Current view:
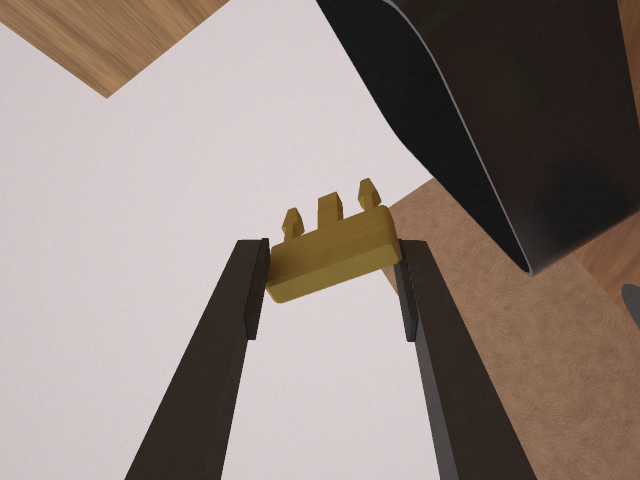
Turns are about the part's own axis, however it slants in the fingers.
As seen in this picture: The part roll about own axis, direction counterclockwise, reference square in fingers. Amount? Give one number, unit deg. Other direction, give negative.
24
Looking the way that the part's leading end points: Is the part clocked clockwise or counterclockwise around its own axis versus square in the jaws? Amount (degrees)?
Counterclockwise, 24°
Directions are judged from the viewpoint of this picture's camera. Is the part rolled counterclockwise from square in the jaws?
Yes
